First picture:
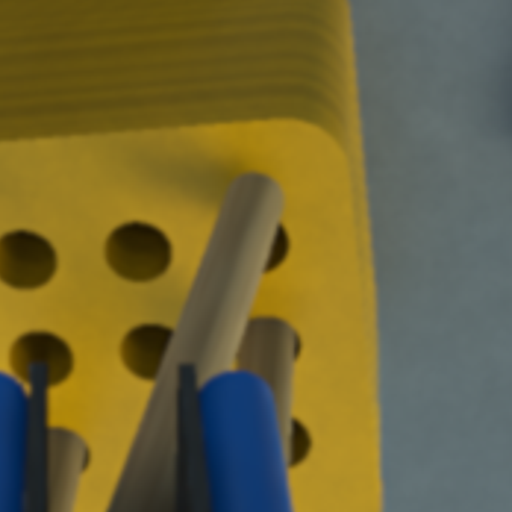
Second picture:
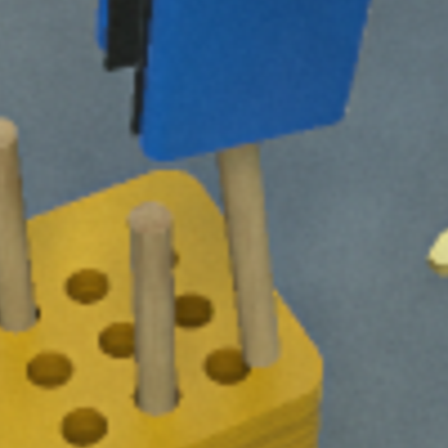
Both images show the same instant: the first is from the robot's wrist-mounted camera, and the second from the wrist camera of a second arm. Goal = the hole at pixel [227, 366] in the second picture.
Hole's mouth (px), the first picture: (254, 243)
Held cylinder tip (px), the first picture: (255, 198)
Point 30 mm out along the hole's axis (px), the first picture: (235, 454)
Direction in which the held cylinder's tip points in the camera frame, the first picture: [0.24, -0.50, 0.83]
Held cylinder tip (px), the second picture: (261, 353)
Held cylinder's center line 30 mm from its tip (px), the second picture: (239, 165)
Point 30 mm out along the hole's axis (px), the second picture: (229, 197)
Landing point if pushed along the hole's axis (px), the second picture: (261, 356)
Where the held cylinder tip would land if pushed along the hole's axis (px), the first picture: (255, 195)

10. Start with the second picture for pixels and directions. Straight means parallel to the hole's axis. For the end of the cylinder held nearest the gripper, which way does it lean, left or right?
left

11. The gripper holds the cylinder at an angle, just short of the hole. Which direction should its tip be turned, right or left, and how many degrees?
Left, 5.6 degrees

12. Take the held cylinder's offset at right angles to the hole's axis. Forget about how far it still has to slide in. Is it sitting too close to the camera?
No

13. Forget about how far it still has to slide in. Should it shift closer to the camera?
Yes

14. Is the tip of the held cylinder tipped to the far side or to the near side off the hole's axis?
Near side

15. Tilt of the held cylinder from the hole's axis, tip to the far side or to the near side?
Near side

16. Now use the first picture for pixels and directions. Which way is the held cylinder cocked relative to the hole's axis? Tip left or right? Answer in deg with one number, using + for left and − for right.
-7.1
